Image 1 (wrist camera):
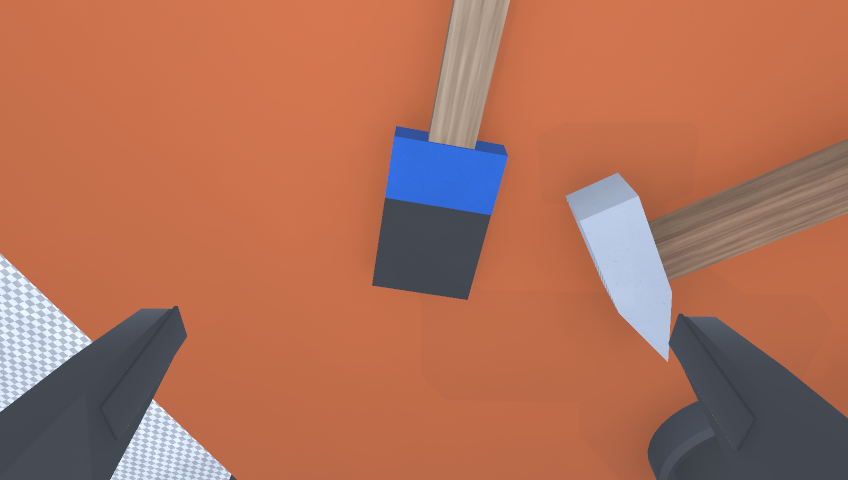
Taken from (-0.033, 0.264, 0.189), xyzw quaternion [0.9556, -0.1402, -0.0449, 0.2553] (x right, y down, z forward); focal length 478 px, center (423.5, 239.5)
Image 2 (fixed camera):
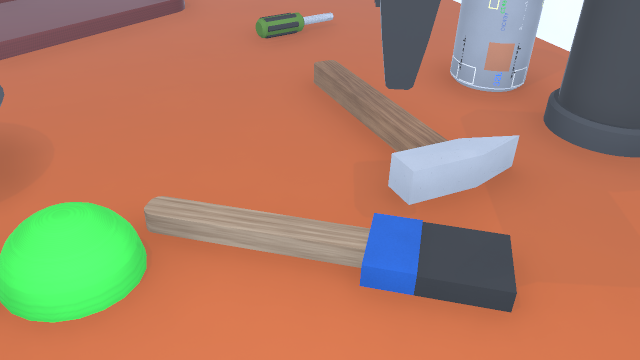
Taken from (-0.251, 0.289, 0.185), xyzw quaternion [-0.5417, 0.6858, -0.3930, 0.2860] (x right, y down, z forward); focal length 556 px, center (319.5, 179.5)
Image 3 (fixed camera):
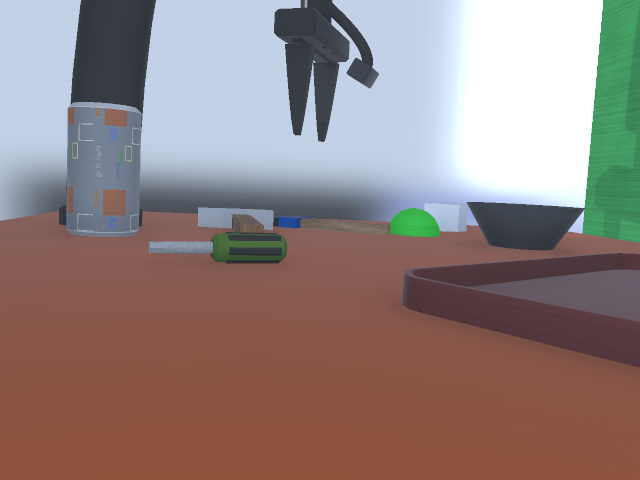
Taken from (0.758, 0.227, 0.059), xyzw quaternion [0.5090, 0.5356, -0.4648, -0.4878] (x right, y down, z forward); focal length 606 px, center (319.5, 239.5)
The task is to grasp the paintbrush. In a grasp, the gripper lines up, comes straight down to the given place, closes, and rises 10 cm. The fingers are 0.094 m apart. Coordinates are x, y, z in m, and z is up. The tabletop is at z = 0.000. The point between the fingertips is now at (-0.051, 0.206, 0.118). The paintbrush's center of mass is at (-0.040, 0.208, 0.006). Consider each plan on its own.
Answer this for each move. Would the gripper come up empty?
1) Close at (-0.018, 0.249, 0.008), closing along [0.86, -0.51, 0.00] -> No.
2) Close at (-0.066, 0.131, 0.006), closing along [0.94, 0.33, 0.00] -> Yes.
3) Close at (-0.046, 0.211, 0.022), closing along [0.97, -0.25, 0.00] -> Yes.
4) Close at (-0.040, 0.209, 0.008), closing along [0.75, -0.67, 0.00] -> No.
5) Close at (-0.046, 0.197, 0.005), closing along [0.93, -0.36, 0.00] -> No.
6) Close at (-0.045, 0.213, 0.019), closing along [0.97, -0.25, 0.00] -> Yes.
